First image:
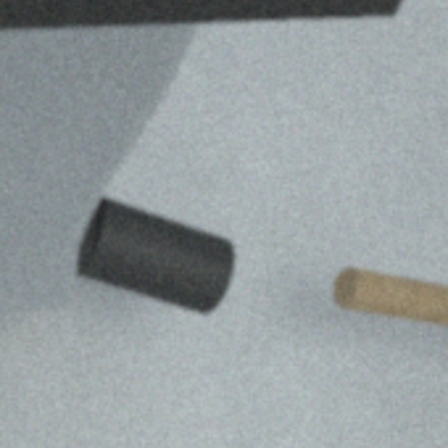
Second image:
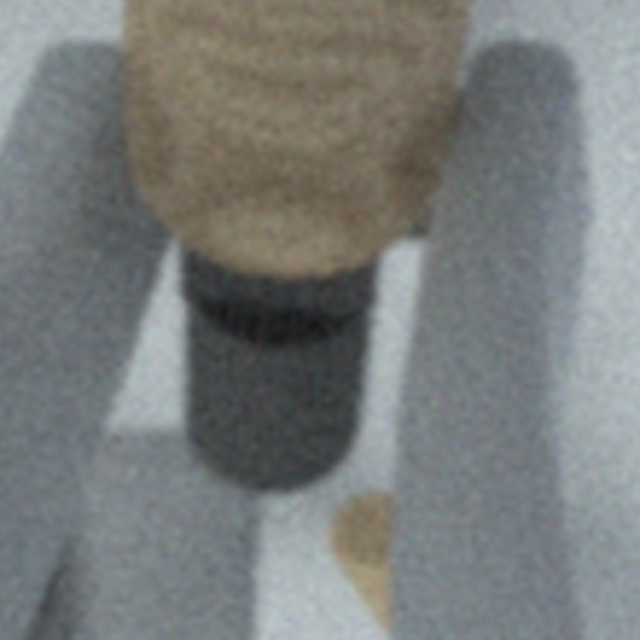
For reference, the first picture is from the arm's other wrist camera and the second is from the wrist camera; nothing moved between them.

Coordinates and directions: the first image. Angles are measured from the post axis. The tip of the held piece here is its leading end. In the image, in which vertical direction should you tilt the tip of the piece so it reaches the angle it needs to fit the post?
Up
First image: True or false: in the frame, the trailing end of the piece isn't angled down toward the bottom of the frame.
True
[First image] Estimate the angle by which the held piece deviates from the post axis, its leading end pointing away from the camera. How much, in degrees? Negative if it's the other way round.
-13
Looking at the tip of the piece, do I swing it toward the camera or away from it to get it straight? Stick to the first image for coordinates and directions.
Away
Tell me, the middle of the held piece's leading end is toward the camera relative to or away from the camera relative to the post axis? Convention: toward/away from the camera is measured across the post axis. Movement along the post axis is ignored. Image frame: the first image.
toward
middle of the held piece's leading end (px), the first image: [216, 277]
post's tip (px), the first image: [344, 287]
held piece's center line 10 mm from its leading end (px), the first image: [152, 256]
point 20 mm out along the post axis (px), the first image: [239, 268]
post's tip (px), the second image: [371, 530]
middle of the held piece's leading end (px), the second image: [272, 417]
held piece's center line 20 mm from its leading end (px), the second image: [282, 260]
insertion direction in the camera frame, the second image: [-0.01, 0.40, 0.92]
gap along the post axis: 24 mm
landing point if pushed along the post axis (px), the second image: [344, 528]
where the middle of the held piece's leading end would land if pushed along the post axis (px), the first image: [345, 299]
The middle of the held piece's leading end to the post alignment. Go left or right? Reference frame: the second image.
right
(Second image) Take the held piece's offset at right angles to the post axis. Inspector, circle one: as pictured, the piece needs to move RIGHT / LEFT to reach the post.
Right
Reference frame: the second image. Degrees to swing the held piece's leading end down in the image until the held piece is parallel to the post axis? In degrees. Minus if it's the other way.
-8
